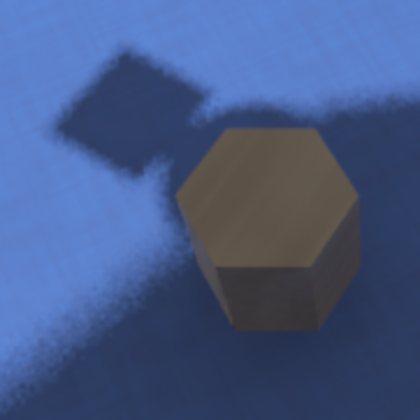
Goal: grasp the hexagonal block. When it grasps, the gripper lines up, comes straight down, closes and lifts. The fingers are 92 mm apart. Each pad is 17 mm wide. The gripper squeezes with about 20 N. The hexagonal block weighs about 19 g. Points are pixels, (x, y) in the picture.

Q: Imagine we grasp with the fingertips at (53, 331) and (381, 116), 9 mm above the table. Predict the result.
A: It's held firmly, and lifts cleanly.
